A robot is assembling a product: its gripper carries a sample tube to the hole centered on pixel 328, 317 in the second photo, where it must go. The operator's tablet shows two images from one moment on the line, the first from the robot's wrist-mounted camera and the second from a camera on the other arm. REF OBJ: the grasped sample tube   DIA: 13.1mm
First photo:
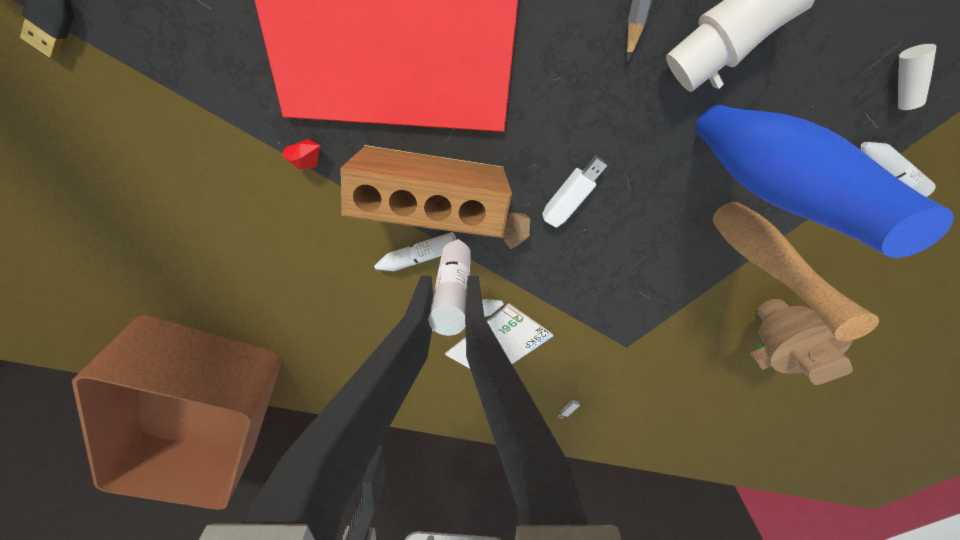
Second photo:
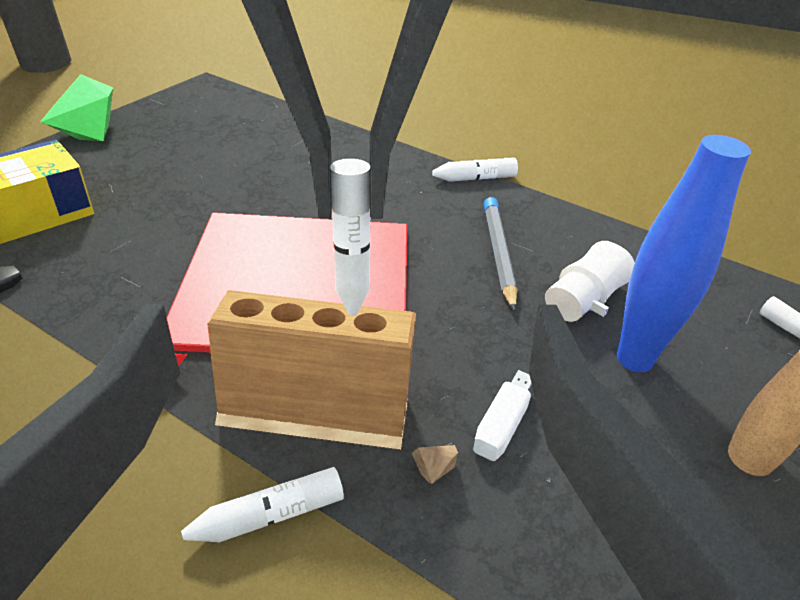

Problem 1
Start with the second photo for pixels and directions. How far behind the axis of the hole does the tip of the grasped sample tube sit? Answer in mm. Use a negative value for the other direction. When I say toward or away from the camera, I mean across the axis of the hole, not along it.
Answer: -13.4

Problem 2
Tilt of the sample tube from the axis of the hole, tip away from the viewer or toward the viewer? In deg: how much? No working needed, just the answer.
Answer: away, 0.7°

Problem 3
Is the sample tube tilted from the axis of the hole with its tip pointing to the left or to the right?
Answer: right

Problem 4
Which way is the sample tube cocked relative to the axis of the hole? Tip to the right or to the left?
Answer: right

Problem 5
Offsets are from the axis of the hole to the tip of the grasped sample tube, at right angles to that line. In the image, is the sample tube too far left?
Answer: No

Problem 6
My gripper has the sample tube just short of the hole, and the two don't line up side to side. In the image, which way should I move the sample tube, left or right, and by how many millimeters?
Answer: Left, 9.6 mm
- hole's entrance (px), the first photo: (437,208)
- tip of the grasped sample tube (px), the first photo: (458,242)
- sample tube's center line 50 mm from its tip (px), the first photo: (449,303)
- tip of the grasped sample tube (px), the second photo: (353,313)
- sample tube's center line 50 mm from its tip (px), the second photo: (350,195)
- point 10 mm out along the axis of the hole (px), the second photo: (329,297)
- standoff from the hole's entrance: 11.8 mm
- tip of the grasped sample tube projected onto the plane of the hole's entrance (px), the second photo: (352,337)
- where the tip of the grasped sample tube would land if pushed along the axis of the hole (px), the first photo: (458,232)

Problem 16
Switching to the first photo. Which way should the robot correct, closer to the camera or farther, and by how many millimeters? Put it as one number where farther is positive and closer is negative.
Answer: -11.9 mm

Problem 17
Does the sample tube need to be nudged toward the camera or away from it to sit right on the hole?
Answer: Toward it
